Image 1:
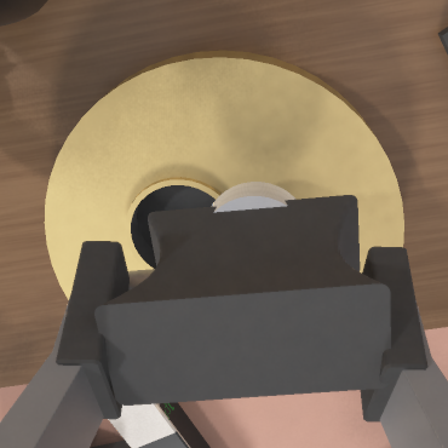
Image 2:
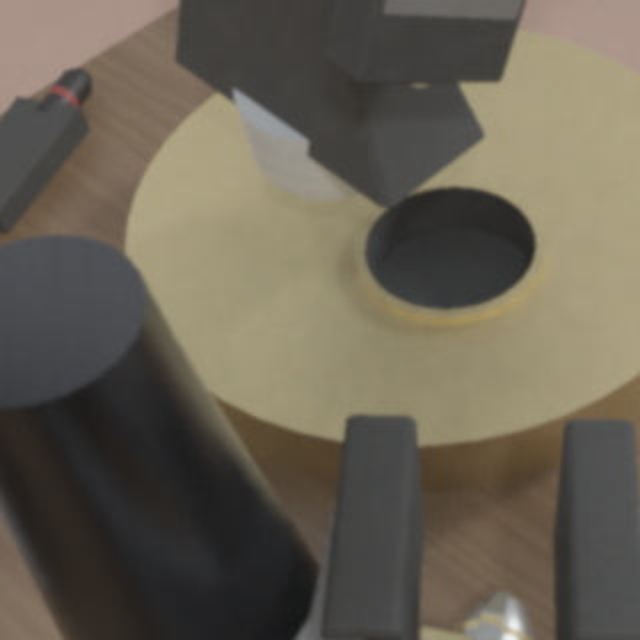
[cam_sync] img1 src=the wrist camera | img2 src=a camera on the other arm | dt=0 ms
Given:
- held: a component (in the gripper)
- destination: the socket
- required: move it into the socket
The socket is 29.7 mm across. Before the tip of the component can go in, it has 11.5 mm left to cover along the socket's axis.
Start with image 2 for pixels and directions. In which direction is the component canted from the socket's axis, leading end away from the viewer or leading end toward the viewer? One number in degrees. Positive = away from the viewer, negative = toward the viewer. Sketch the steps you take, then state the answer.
If it were straight, the component would be seen about 51° from end-on
It's seen about 49° from end-on
Its tail end leans 51 - 49 = 2° toward the viewer, so its leading end points away from the viewer
Answer: 2
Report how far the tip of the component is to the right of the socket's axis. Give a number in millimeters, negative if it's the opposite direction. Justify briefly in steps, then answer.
Leading end at (335,143), socket at (450,245)
Gap along the axis ≈ 11.5 mm
Pushed straight in, it lands at (346,195)
Its miss has a component of 95.5 px to the left
Scale that way ≈ 5.72 px/mm
Offset = 95.5 / 5.72 = 16.7 mm
Answer: -16.7
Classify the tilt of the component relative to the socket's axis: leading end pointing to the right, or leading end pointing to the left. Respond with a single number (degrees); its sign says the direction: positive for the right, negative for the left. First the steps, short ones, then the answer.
Leading end at (335,143)
20 mm back along its center line: (313,43)
If it were straight, that would be at (315,40)
The difference has a component of 2.4 px to the left
At about 6.5 px/mm, that's 2.4 / 6.5 = 0.4 mm
Its tail end leans asin(0.4 / 20) = 1° that way, so its leading end points to the right
Answer: 1
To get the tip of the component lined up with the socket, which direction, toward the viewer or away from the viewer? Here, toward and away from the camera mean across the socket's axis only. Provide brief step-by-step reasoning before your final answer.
Image 2: leading end at (335,143), socket at (450,245)
Image 1: leading end at (256,230), socket at (181,233)
Let g be the gap along the axis, d the offset away from image 2's camera, and s the offset to the right in image 2
s ≈ -16.7 mm
In image 2 it looks 18.6 mm out along the axis: 0.72 g + 0.7 d + 0.04 s = 18.6
In image 1 it looks 19.3 mm across the axis (right is positive): 0.97 d - 0.23 s = 19.3
Solving: g = 11.3 mm, d = 15.9 mm
Answer: Toward
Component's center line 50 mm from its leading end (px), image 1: (248,321)
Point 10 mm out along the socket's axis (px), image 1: (177,247)
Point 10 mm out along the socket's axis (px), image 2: (445,201)
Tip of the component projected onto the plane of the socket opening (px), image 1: (257,214)
